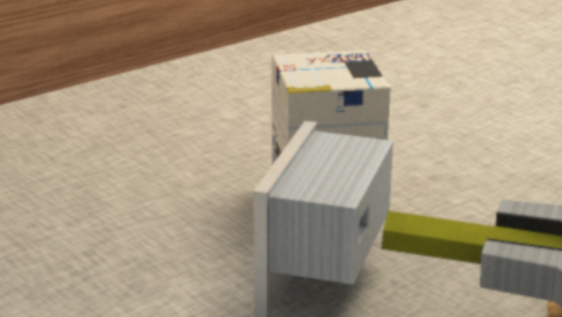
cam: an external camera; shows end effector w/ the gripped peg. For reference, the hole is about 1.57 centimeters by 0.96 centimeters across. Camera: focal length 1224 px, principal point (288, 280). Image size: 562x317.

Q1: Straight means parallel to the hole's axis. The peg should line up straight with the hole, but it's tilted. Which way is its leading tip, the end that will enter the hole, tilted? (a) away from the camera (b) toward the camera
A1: b
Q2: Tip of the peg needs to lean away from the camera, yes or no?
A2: Yes
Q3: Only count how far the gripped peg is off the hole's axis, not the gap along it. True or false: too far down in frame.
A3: True
